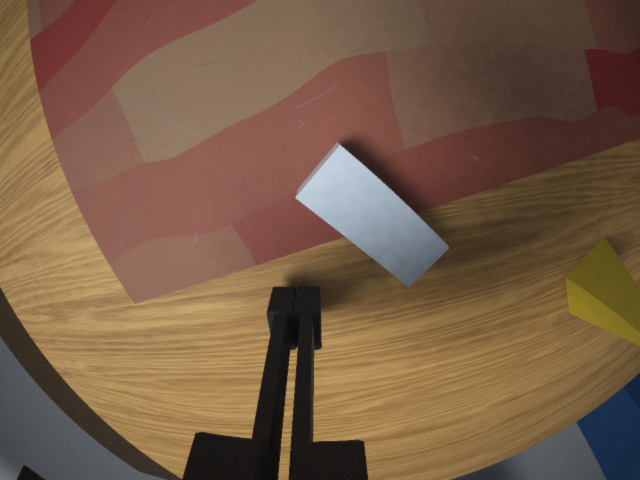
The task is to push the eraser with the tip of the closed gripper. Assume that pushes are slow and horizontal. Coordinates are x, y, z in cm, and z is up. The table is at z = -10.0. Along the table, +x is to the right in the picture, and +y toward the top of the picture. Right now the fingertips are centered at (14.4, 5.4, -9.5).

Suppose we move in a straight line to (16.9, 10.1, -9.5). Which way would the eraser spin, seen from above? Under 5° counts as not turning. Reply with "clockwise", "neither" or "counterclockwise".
clockwise

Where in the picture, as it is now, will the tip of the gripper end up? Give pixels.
(370, 187)

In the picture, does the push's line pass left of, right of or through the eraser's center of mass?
Left of it

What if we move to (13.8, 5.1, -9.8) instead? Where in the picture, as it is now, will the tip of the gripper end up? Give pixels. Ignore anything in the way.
(285, 306)

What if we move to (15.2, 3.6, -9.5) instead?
(318, 339)
